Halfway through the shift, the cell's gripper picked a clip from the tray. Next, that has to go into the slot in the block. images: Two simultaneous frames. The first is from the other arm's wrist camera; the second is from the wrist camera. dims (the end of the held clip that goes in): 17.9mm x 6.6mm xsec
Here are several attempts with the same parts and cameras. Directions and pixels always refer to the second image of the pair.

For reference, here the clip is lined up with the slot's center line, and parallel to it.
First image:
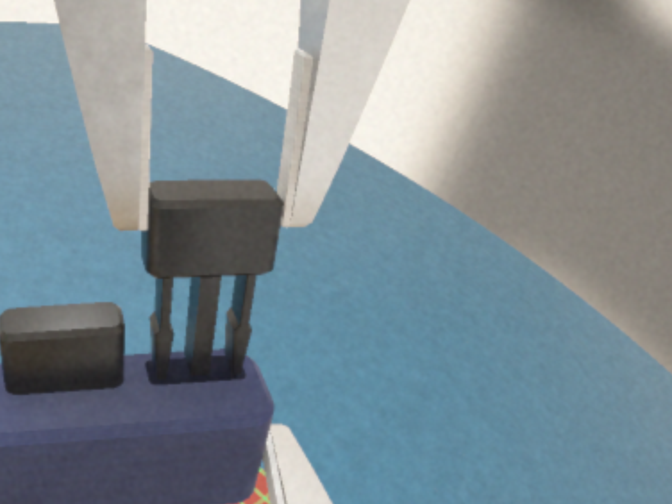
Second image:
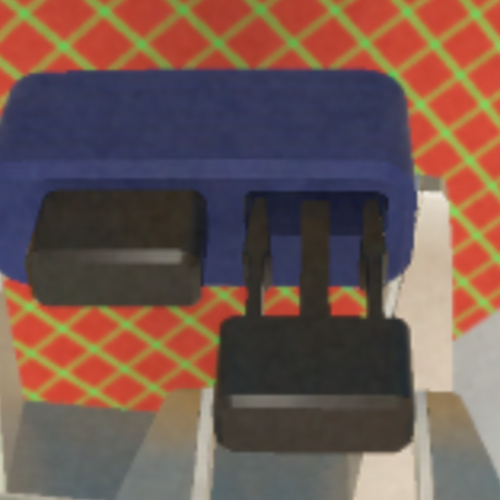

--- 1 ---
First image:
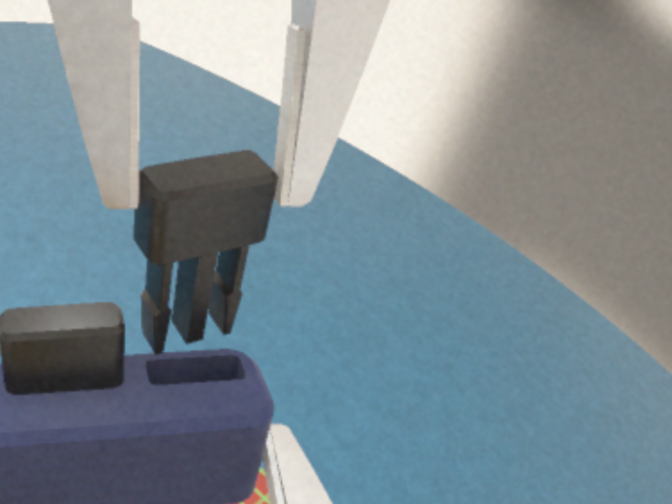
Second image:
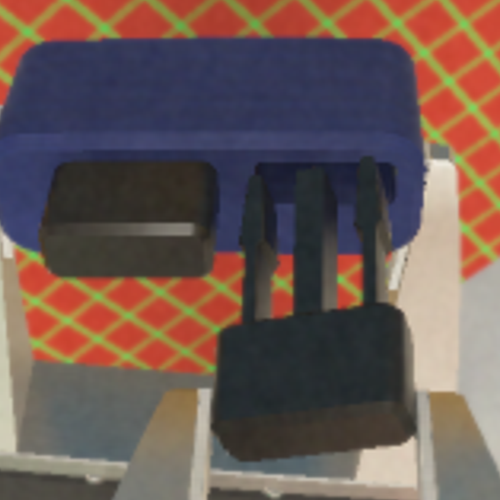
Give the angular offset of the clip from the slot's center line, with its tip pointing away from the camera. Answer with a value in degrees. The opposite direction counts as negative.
-9
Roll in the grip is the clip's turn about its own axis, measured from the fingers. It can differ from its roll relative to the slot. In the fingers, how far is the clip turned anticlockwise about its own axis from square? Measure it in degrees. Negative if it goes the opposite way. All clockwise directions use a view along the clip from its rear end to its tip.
16
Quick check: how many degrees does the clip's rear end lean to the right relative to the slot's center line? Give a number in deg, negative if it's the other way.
0
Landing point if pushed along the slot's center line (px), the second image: [316, 155]
